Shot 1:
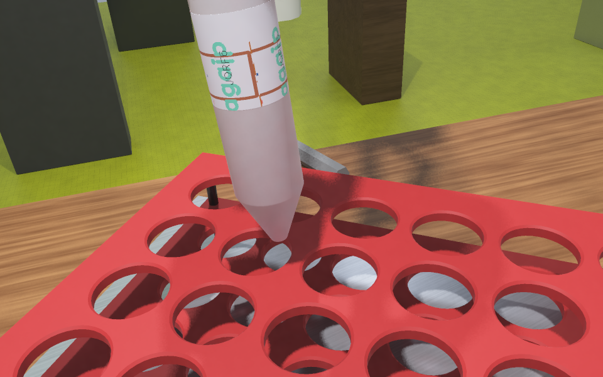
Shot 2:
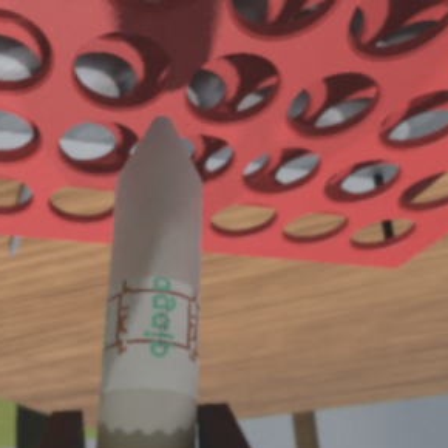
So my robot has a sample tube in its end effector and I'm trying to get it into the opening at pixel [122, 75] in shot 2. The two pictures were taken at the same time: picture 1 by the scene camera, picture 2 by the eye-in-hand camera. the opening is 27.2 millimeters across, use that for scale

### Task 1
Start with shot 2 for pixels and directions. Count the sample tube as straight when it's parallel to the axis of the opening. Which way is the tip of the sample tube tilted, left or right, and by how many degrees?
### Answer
Right, 6 degrees

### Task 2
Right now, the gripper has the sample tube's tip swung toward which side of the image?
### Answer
Right

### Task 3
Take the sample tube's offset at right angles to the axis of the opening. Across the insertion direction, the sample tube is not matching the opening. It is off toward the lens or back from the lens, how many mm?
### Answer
Back from the lens, 6 mm.

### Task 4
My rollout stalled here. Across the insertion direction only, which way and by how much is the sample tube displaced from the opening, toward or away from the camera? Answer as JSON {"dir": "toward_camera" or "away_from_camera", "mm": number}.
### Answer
{"dir": "away_from_camera", "mm": 6}

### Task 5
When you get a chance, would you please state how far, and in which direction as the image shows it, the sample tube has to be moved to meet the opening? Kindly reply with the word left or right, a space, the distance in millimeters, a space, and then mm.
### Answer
left 10 mm

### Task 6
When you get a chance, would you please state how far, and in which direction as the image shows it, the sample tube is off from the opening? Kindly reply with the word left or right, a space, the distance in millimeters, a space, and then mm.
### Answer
right 10 mm
